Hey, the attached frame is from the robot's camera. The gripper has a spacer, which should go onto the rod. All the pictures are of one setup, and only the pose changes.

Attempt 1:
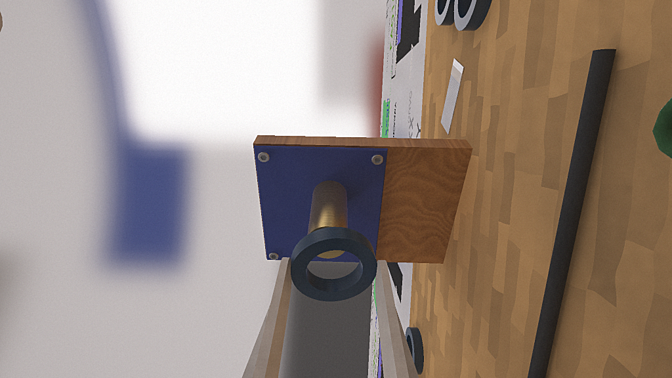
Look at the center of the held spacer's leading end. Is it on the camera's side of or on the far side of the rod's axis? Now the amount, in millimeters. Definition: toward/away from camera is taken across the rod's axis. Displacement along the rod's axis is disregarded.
Camera's side, 3 mm
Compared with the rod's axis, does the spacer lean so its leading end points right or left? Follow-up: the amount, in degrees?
Left, 6 deg
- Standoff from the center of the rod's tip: 15 mm

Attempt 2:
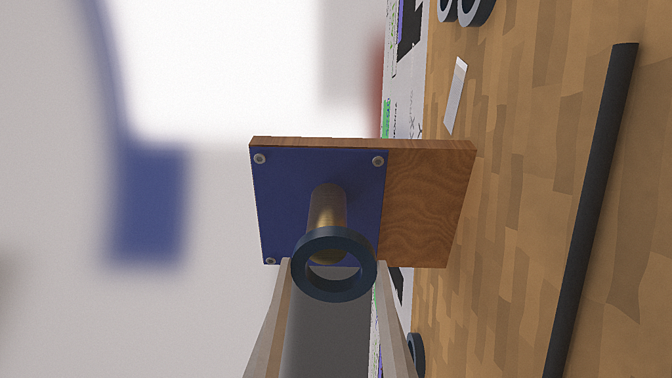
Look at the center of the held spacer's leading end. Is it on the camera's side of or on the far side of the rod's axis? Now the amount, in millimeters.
0 mm
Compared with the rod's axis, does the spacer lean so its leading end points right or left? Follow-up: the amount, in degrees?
Right, 2 deg
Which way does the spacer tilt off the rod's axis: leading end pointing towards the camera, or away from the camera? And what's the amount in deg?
Away, 3 deg
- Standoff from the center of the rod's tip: 7 mm

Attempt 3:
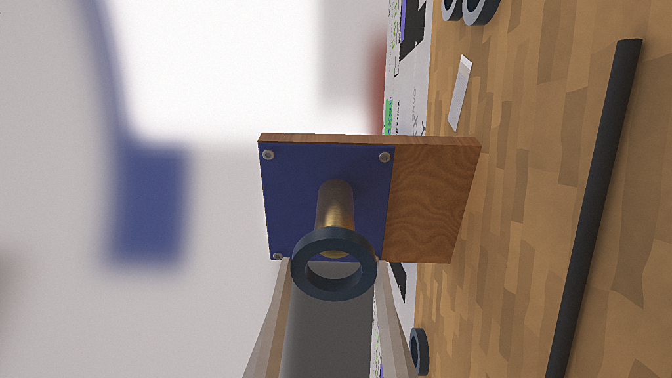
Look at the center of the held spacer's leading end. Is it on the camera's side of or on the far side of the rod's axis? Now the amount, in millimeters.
0 mm
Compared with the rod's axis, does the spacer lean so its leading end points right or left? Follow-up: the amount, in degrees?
0 deg
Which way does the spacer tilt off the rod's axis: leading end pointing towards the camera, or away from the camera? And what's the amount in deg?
0 deg
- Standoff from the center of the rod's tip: 12 mm

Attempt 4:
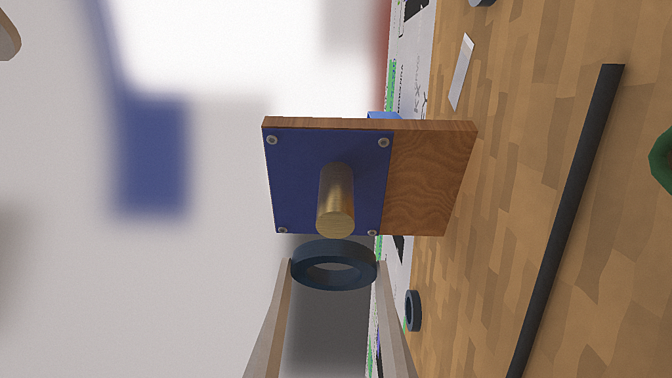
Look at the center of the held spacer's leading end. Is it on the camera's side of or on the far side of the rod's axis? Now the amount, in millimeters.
Camera's side, 7 mm
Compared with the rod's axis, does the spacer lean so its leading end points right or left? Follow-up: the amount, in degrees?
0 deg
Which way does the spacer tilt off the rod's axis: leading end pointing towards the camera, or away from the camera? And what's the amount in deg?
Towards, 13 deg
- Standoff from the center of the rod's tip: 27 mm

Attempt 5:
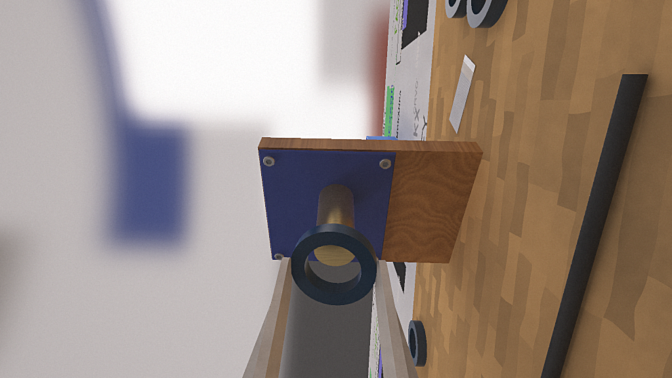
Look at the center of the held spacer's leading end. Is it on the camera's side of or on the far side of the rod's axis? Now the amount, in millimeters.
Camera's side, 6 mm
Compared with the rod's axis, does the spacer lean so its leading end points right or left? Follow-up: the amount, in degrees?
Right, 7 deg
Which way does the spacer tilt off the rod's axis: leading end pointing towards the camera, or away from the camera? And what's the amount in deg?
Away, 14 deg
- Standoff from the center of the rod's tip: 11 mm

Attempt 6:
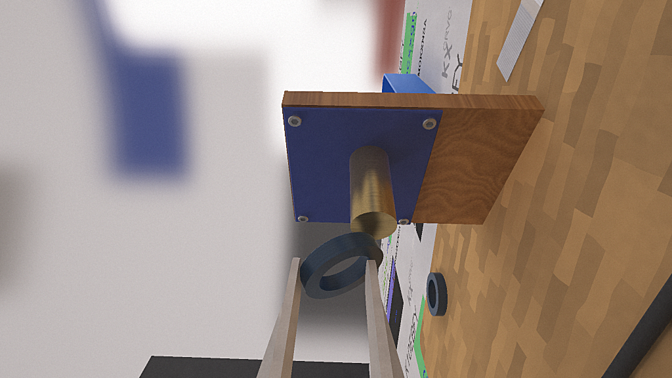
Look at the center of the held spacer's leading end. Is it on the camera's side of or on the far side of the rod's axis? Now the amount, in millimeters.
Far side, 11 mm
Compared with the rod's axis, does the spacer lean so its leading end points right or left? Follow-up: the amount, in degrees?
Left, 26 deg
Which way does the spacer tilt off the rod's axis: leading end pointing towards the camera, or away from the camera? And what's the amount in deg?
Towards, 3 deg
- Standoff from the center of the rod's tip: 10 mm

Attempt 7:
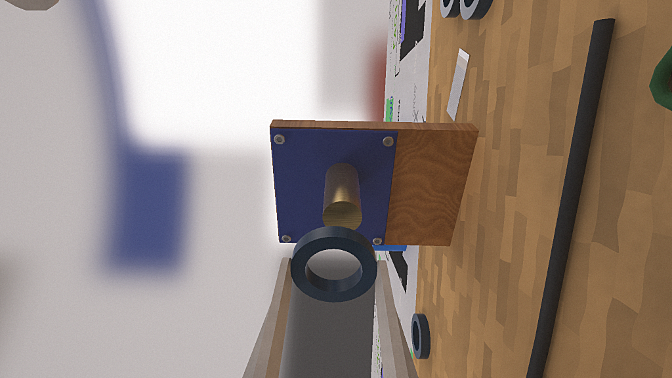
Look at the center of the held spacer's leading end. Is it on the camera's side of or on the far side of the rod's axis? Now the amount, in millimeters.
Far side, 3 mm
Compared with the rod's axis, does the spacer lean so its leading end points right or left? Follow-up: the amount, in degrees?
0 deg
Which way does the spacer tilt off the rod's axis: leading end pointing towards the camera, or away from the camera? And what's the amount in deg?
Away, 1 deg
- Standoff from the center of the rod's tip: 28 mm

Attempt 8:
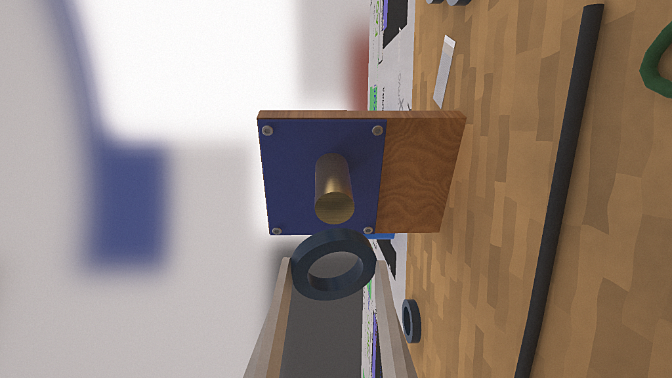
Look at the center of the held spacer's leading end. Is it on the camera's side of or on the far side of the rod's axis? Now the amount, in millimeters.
Far side, 6 mm
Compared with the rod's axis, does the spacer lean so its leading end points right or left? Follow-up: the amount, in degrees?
Left, 10 deg
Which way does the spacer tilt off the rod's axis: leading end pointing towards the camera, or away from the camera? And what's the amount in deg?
Towards, 3 deg
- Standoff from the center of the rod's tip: 30 mm
